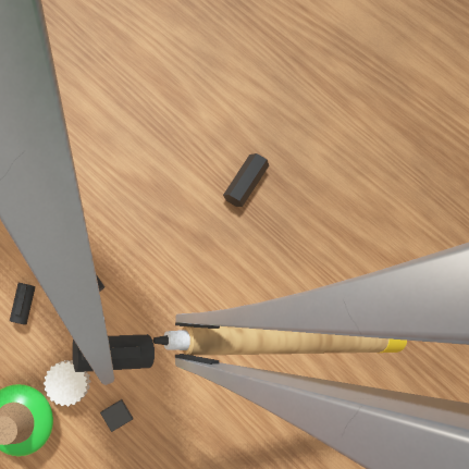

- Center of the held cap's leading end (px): (149, 351)
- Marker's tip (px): (154, 340)
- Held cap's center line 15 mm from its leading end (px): (112, 352)
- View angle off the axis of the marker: 69°
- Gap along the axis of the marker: 2 mm
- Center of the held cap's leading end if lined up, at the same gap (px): (149, 340)
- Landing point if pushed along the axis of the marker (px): (153, 351)

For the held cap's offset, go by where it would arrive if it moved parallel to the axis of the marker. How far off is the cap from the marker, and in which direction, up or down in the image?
4 mm down

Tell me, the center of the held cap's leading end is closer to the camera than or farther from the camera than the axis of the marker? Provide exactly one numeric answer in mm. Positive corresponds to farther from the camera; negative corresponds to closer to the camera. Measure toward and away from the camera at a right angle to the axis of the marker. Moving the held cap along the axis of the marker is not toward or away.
+1

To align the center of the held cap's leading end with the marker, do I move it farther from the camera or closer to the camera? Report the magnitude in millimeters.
1 mm closer

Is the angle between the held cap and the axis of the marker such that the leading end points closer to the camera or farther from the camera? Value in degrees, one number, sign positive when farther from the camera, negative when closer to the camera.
-1

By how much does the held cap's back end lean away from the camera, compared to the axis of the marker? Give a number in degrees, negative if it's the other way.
+1
